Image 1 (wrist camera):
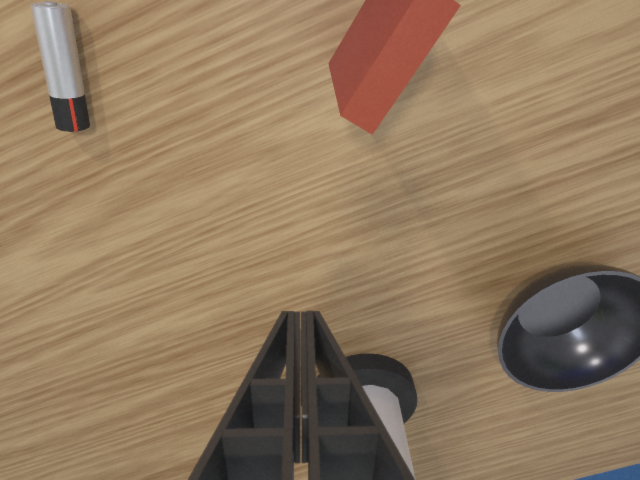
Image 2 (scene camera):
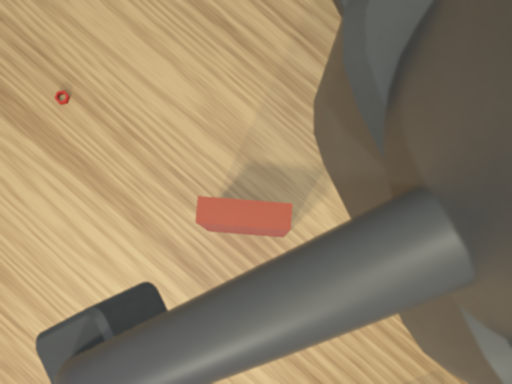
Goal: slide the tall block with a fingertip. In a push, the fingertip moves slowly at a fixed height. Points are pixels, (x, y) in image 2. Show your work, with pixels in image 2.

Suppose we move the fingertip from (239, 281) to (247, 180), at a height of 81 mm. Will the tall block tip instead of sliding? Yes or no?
Center of mass: (245, 219)
The push is 81 mm up, and the edge of the base is 8 mm past the center of mass.
Tipping takes table friction over about 0.1, and most tables have more.
Answer: Yes
